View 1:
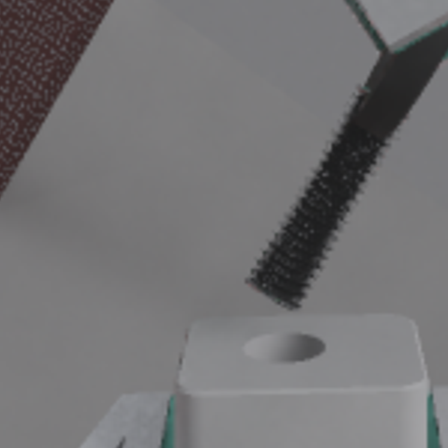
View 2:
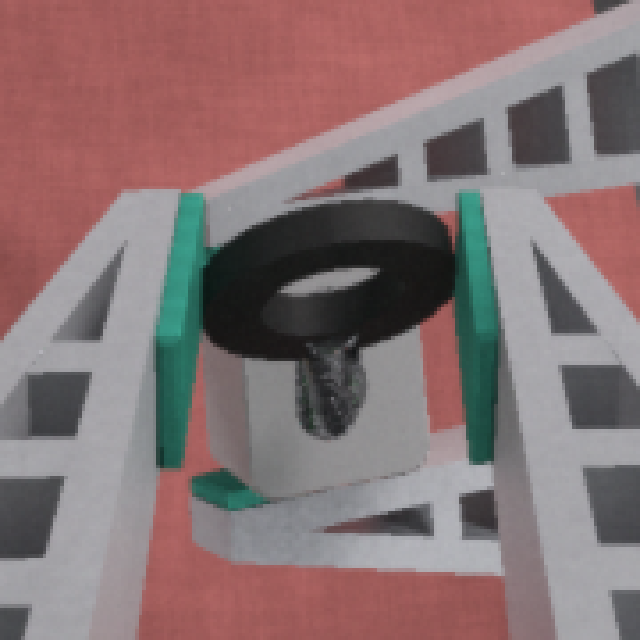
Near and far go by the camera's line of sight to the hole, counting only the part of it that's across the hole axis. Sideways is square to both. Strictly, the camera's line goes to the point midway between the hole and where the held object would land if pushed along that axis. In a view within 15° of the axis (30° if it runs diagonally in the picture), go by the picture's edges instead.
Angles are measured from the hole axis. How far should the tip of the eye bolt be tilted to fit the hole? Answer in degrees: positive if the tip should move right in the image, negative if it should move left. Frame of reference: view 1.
+30°
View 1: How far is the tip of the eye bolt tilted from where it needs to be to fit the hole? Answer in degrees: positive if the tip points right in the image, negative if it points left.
-30°
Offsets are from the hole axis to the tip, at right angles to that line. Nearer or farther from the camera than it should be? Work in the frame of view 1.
farther
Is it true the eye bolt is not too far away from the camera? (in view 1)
No
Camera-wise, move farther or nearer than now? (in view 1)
Nearer
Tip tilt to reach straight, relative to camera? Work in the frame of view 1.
12° away from the camera.
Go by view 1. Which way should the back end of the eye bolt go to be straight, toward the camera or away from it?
Toward the camera, by 12°.
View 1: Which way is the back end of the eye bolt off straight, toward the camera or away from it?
Away from the camera, by 12°.
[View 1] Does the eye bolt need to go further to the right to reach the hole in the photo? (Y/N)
Y
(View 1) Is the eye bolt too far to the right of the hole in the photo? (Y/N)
N
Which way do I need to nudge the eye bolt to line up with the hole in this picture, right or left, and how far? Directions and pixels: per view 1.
Right, 1.0 mm
